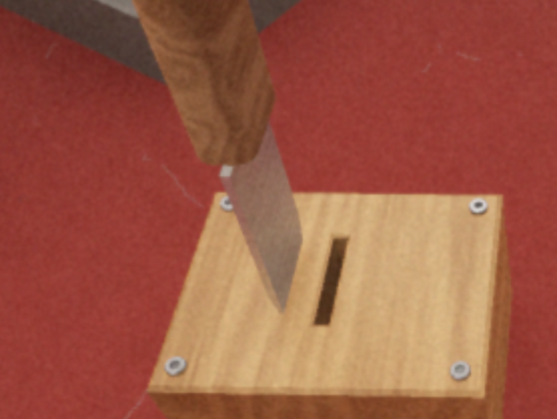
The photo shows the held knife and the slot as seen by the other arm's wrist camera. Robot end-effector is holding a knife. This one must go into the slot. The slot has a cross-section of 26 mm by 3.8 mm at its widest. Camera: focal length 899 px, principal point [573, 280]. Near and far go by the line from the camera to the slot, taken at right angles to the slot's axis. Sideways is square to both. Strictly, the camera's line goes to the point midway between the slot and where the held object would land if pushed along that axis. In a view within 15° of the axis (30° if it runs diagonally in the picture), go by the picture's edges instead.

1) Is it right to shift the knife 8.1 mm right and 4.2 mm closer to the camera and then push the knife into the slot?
Yes. It's already straight, so go ahead.

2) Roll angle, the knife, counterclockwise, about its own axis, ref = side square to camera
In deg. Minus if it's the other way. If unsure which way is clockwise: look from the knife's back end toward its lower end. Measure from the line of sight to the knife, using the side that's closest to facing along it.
-26

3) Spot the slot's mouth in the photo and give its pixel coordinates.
[330, 278]

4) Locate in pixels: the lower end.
[291, 275]

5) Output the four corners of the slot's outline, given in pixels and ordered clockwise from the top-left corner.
[332, 236], [348, 236], [328, 324], [312, 323]

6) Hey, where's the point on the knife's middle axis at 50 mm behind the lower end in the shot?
[235, 118]

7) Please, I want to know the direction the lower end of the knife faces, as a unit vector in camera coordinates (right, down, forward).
[-0.04, 0.60, 0.80]

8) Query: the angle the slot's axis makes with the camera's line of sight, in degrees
40 degrees

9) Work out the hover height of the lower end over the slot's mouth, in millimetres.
0.8 mm

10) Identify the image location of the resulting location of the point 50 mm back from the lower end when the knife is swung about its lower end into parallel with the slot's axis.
[225, 118]

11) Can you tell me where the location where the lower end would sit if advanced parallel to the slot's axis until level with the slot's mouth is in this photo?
[292, 277]
